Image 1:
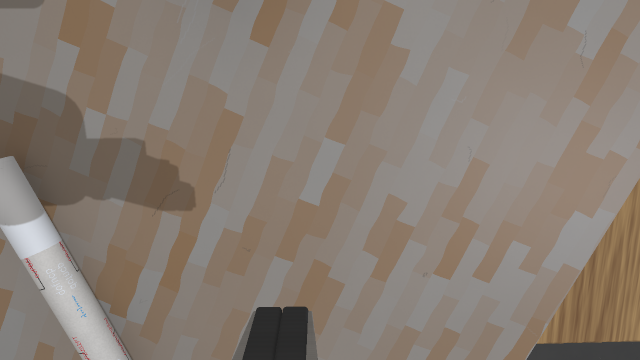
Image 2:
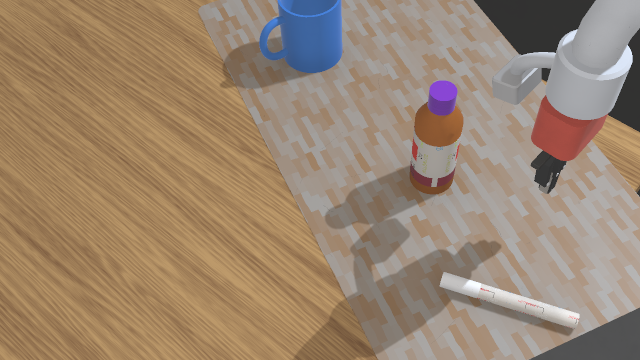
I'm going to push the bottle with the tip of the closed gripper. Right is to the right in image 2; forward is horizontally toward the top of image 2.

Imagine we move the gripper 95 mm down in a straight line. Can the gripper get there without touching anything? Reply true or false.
false
